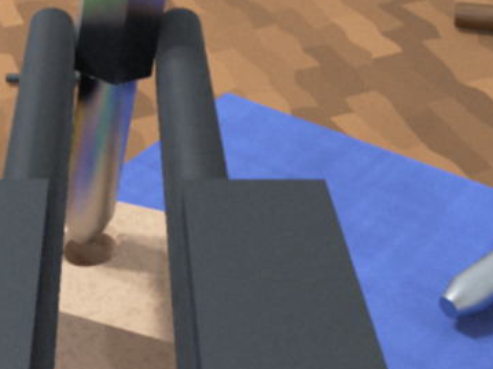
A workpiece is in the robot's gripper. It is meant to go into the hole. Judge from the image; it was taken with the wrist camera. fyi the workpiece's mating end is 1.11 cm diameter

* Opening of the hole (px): (89, 244)
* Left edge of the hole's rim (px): (62, 248)
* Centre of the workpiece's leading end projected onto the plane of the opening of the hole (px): (85, 245)
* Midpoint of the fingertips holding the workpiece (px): (115, 51)
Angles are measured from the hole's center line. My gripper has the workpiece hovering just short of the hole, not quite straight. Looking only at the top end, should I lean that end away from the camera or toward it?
Away from the camera.
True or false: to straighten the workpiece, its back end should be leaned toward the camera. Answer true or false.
false
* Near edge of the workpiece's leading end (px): (84, 244)
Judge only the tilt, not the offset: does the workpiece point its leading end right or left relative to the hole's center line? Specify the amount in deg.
Left, 13°
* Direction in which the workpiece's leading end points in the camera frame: [-0.14, 0.90, 0.41]
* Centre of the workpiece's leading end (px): (83, 234)
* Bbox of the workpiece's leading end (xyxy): [68, 224, 98, 244]
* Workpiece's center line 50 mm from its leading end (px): (118, 19)
